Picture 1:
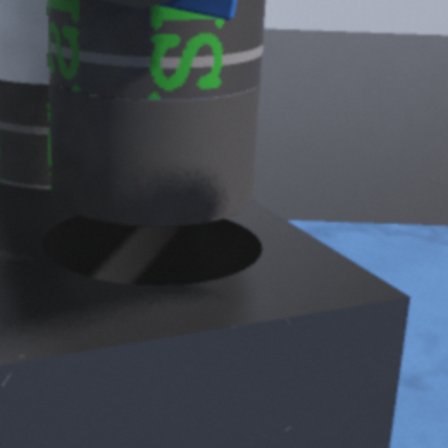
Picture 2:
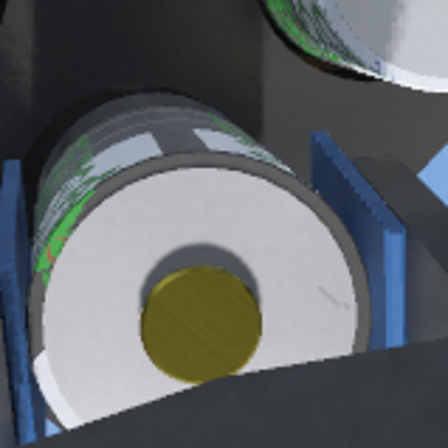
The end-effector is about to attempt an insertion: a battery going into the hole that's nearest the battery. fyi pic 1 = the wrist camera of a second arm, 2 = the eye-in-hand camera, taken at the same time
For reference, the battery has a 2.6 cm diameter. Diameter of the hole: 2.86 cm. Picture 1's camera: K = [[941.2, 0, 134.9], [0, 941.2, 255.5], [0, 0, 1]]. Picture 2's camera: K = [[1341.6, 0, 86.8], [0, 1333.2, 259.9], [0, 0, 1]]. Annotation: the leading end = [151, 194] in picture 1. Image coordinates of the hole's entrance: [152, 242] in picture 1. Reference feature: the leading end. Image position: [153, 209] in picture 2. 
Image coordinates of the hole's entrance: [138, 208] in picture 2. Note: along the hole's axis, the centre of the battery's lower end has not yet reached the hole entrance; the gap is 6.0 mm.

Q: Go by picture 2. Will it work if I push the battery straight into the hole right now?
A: Not yet. Shift the battery 1.3 mm left. Then push it straight in.
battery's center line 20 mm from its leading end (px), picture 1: [155, 37]
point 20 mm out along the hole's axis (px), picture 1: [156, 89]
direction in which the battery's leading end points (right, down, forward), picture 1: [-0.02, 0.93, 0.37]
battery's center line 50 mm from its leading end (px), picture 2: [199, 322]
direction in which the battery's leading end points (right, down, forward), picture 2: [-0.02, -0.21, 0.98]
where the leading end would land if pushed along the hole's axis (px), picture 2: [149, 200]
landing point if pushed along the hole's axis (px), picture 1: [150, 237]

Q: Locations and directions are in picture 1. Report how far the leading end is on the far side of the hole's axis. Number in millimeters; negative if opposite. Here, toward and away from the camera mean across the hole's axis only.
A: 1.5

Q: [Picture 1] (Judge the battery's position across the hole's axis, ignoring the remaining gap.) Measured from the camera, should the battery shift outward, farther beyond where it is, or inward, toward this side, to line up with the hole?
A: Inward

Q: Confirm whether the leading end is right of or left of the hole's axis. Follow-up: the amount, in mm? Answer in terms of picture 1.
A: left, 0.2 mm

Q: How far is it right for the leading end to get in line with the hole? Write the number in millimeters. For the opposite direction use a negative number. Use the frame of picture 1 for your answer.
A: 0.2
